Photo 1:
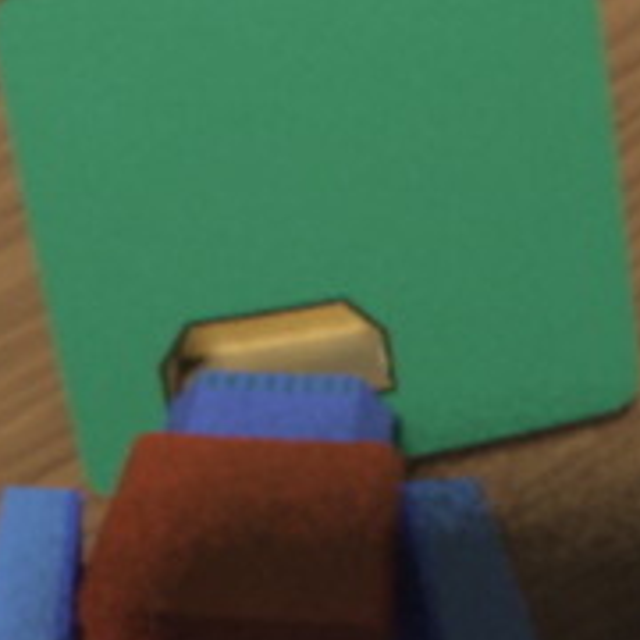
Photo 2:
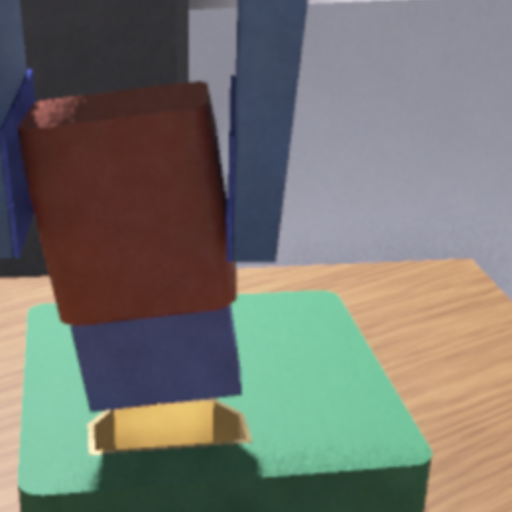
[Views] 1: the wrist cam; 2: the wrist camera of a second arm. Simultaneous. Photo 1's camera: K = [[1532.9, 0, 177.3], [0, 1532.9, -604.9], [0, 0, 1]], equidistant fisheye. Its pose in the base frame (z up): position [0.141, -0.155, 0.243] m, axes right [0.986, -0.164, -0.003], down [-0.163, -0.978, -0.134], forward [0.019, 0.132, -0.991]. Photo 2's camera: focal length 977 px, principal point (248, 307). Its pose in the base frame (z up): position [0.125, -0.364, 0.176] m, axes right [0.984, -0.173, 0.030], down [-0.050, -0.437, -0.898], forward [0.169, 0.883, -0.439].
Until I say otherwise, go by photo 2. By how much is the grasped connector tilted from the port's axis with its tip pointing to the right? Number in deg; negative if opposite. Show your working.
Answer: Tip at (168, 385)
30 mm back along its center line: (132, 195)
If it were straight, that would be at (166, 192)
The difference has a component of 34.4 px to the left
At about 7.49 px/mm, that's 34.4 / 7.49 = 4.6 mm
Its rear end leans asin(4.6 / 30) = 9° that way, so its tip points to the right
So: 9
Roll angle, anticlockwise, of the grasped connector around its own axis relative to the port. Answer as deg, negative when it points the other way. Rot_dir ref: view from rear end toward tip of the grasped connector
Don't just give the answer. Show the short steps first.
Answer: Across its tip, its midline runs from (94, 393) to (241, 376)
Matched to the port, that would run from (94, 399) to (240, 370)
So it's rolled about 9° clockwise
So: -9
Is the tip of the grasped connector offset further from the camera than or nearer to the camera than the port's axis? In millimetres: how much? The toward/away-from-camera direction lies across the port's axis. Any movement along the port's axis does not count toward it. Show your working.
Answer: Photo 2: tip at (168, 385), port at (167, 424)
Photo 1: tip at (281, 416), port at (275, 361)
Let g be the gap along the axis, d the offset away from photo 2's camera, and s the offset to the right in photo 2
s ≈ 0.1 mm
In photo 2 it looks 5.8 mm out along the axis: 0.84 g + 0.54 d = 5.8
In photo 1 it looks 5.9 mm out along the axis: 0.48 g - 0.88 d + 0.05 s = 5.9
Solving: g = 8.3 mm, d = -2.2 mm
So: 2.2 mm nearer
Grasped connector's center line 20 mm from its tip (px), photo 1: (259, 525)
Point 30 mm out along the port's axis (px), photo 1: (294, 513)
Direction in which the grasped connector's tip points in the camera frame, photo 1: [0.15, 0.11, 0.98]
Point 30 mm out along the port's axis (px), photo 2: (166, 243)
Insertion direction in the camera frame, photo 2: [-0.03, 0.90, 0.44]
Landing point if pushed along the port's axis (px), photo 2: (168, 432)
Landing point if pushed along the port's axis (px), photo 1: (276, 379)
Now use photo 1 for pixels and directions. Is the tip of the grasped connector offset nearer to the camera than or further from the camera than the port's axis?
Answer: Further
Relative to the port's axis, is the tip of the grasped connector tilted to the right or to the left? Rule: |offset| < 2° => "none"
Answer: Right
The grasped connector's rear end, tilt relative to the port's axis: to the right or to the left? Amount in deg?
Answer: 9° left
